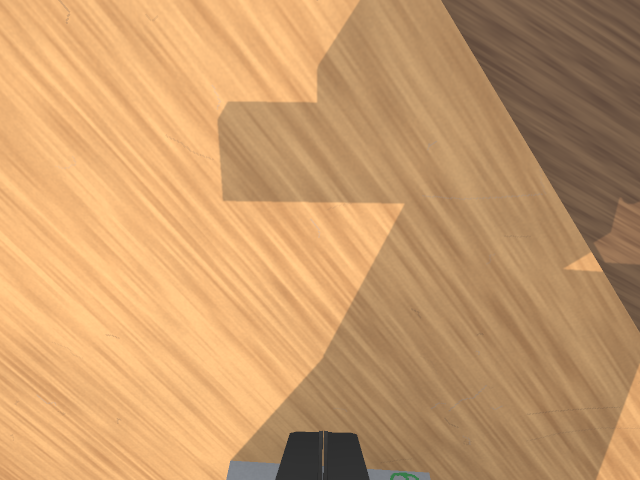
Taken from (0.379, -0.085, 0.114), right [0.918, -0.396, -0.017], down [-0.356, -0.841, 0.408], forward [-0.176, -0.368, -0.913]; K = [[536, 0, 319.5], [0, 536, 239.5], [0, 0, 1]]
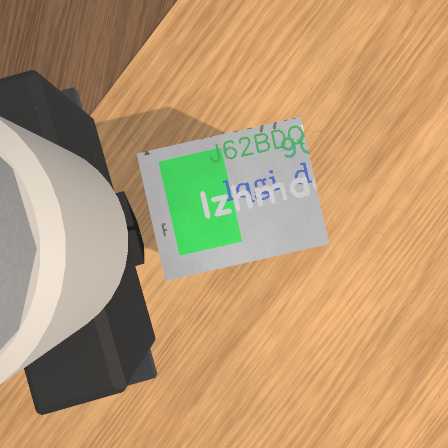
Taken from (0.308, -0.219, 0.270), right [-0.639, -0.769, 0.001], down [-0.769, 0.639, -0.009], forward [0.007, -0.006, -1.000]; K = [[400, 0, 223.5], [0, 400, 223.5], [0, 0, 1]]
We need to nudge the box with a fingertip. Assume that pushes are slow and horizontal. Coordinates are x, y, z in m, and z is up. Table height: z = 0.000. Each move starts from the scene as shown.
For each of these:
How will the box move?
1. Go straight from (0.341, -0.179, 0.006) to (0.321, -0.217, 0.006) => It slides along with almost no turn.
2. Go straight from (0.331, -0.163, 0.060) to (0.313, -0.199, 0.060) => It slides, and turns counterclockwise by about 5° (seen from above).
